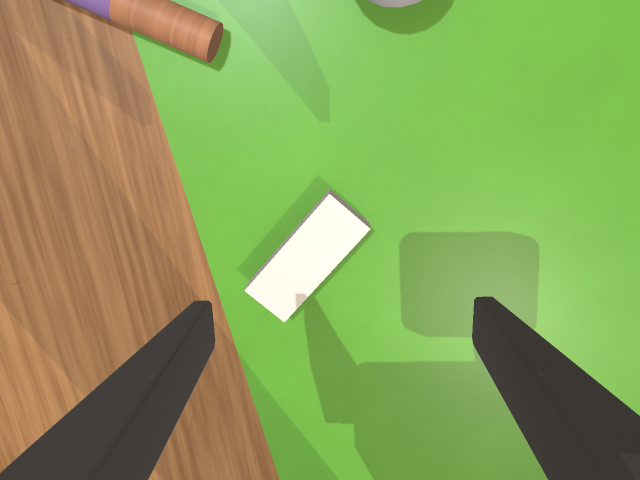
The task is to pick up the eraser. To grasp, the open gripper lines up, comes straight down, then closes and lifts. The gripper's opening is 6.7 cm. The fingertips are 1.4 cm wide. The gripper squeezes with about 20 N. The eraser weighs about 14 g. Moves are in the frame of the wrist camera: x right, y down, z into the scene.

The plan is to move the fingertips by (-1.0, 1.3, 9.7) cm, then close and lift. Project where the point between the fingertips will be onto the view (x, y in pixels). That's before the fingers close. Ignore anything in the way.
(311, 314)

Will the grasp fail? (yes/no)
yes
